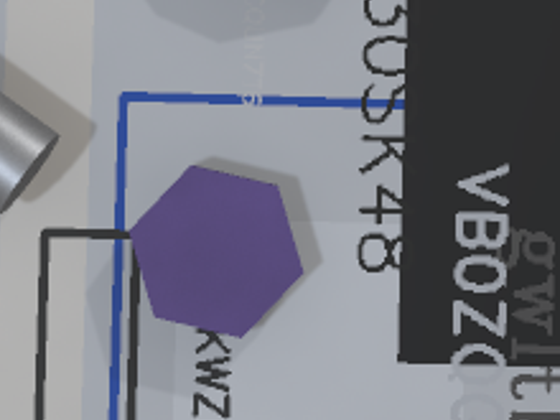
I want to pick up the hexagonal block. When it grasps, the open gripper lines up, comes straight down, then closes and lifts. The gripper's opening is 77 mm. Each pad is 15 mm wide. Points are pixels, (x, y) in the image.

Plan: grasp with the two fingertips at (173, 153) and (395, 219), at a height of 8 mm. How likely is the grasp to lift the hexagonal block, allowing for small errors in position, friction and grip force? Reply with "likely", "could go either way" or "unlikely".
could go either way
